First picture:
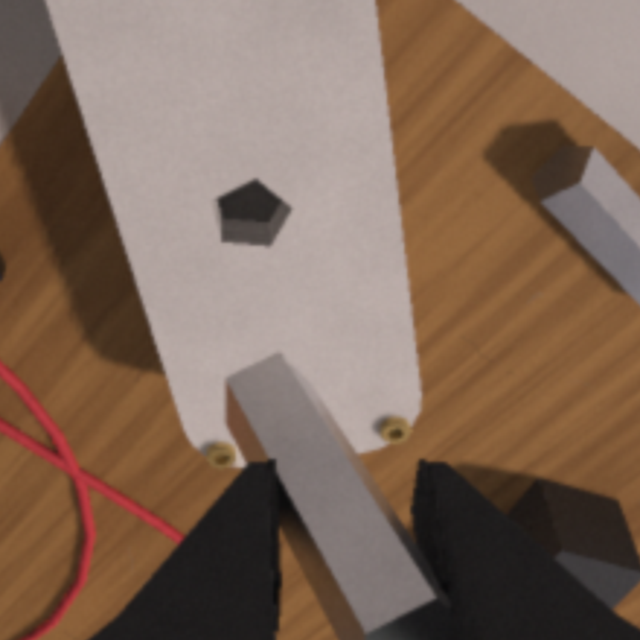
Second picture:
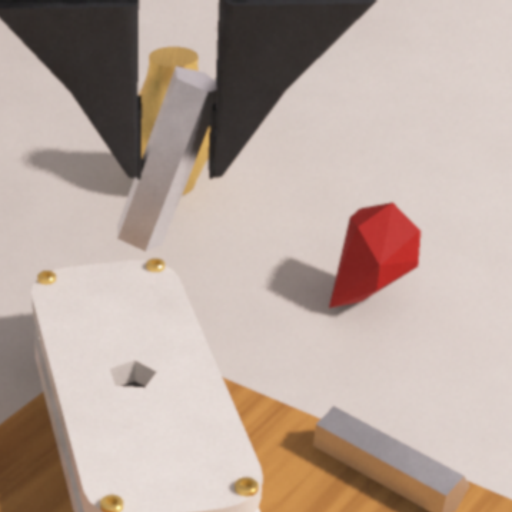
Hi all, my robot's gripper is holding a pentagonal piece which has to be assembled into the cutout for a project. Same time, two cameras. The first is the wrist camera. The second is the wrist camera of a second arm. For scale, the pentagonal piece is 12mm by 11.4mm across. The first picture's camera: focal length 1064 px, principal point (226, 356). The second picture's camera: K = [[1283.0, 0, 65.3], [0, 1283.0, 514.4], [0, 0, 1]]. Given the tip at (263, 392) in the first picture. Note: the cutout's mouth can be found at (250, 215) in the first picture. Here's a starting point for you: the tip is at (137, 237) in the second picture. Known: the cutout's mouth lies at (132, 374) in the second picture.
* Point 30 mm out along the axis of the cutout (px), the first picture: (254, 339)
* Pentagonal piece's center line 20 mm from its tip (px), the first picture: (326, 499)
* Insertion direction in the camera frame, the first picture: [0.00, -0.65, 0.76]
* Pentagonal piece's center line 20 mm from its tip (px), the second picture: (165, 163)
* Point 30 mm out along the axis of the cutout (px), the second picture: (133, 276)
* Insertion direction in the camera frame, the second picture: [0.03, 0.74, 0.67]
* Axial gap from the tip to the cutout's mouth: 40.7 mm
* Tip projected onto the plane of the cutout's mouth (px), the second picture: (136, 374)
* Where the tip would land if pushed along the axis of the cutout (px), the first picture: (257, 214)
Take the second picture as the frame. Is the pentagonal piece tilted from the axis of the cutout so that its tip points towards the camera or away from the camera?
Towards
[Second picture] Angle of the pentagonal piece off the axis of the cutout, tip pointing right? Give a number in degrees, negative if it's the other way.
-19
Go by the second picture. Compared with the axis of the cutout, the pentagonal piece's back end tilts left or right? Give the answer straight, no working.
Right
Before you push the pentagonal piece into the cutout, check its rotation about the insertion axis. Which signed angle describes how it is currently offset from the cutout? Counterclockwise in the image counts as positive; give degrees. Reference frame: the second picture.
-12°
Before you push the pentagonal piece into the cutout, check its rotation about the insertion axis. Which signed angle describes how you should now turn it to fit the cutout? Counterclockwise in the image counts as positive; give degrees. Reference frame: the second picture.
+12°
